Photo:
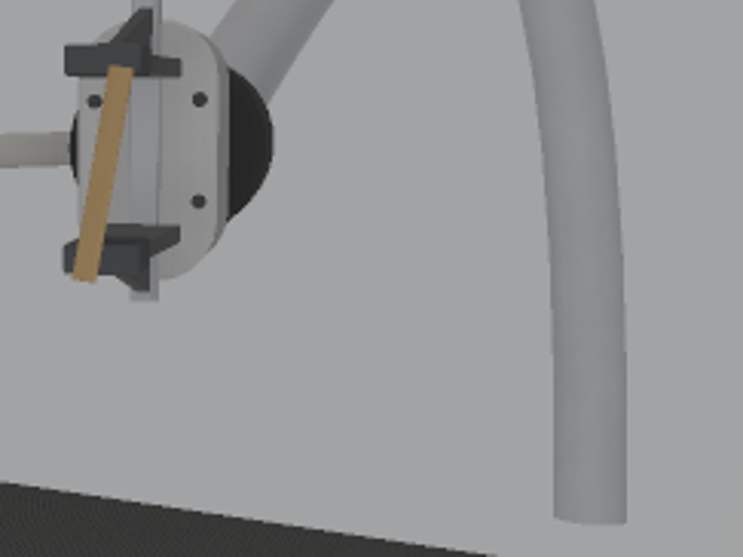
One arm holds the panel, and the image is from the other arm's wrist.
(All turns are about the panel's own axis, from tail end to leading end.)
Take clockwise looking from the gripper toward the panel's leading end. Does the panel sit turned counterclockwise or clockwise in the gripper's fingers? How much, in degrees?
counterclockwise, 9.5°

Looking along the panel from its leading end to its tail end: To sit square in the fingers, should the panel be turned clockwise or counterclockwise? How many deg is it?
counterclockwise, 9.5°

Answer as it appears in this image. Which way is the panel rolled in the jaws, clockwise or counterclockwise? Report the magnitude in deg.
clockwise, 9.5°

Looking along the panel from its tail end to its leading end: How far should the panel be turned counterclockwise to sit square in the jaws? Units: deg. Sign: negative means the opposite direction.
-9.5
